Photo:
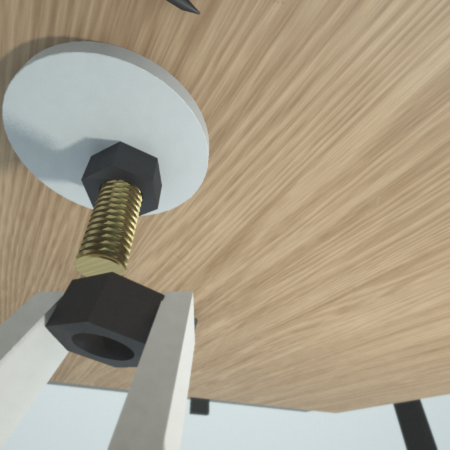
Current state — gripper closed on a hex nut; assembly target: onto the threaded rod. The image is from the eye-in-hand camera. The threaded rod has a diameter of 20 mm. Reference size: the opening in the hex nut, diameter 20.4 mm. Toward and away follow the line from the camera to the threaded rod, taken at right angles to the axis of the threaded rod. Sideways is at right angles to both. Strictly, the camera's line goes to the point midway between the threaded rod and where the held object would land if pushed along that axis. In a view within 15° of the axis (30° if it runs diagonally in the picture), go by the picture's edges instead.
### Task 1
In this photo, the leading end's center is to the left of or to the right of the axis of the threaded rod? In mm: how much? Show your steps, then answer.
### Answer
Leading end at (123, 300), threaded rod at (99, 269)
Gap along the axis ≈ 14.5 mm
Pushed straight on, it lands at (131, 265)
Its miss has a component of 29.4 px to the right
Scale that way ≈ 2.69 px/mm
Offset = 29.4 / 2.69 = 10.9 mm
Answer: right, 10.9 mm
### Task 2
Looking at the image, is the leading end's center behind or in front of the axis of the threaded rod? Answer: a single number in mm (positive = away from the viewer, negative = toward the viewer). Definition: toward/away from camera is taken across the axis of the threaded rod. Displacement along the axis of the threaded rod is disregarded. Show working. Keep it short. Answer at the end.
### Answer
Leading end at (123, 300), threaded rod at (99, 269)
Gap along the axis ≈ 14.5 mm
Pushed straight on, it lands at (131, 265)
Its miss has a component of 10.1 px toward the viewer
Scale that way ≈ 1.27 px/mm
Offset = 10.1 / 1.27 = 8.0 mm
Answer: -8.0
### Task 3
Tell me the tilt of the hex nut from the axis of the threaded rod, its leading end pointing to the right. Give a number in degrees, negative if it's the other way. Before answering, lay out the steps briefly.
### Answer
Leading end at (123, 300)
10 mm back along its center line: (112, 327)
If it were straight, that would be at (117, 328)
The difference has a component of 5.4 px to the left
At about 3.1 px/mm, that's 5.4 / 3.1 = 1.7 mm
Its rear end leans asin(1.7 / 10) = 10° that way, so its leading end points to the right
Answer: 10
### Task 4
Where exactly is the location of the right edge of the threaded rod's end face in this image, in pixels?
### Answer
(123, 274)
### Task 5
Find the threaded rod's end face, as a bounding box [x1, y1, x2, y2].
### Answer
[75, 257, 123, 280]
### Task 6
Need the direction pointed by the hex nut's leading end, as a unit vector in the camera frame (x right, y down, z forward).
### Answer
[0.16, -0.72, 0.68]
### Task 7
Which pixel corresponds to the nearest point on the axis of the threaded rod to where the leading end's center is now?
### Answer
(89, 304)
